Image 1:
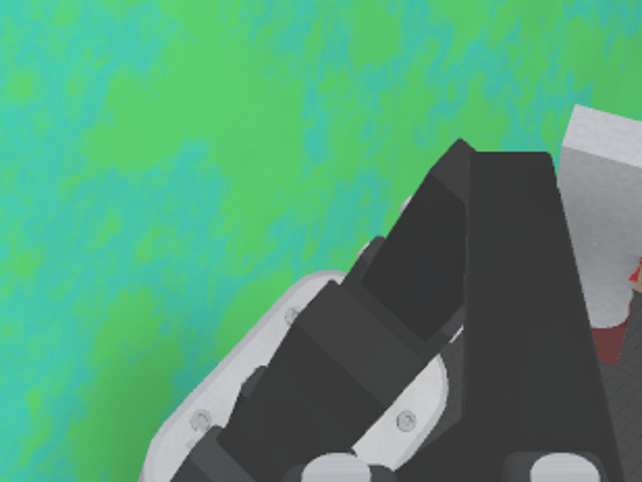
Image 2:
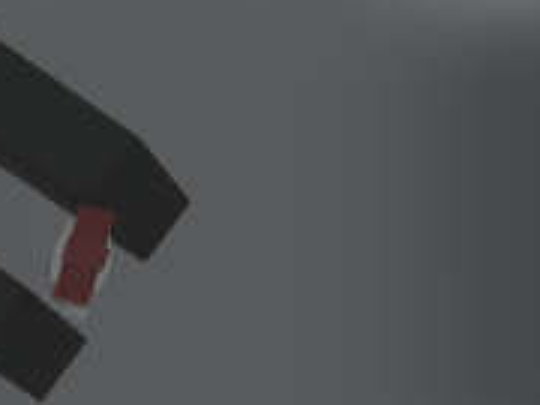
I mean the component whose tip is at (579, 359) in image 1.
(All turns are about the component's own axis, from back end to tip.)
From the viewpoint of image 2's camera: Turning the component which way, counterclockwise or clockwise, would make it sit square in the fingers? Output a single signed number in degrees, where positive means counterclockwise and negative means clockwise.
-19
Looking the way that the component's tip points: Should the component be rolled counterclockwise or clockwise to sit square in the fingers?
Counterclockwise
